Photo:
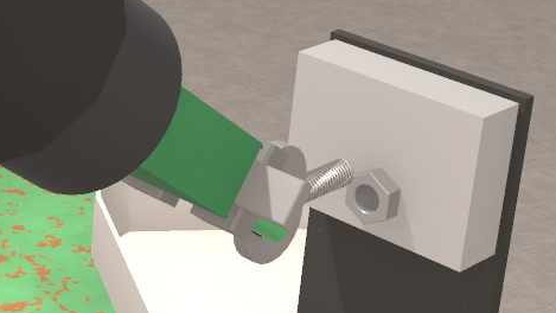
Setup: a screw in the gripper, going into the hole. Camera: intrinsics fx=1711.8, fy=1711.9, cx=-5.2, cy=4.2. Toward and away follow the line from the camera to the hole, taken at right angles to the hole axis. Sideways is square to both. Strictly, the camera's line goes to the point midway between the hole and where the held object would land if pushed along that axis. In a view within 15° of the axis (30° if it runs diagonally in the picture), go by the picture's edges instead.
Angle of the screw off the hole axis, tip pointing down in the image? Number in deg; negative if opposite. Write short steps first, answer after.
Tip at (343, 171)
10 mm back along its center line: (326, 178)
If it were straight, that would be at (326, 178)
The difference has a component of 0.0 px down in the image
At about 2.87 px/mm, that's 0.0 / 2.87 = 0.0 mm
Its rear end leans asin(0.0 / 10) = 0° that way
=> 0
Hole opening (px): (366, 198)
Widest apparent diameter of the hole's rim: 30 px
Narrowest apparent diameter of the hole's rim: 23 px
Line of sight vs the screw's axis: 40°
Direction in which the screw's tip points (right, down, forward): [0.73, -0.19, 0.65]
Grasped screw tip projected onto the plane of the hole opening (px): (354, 167)
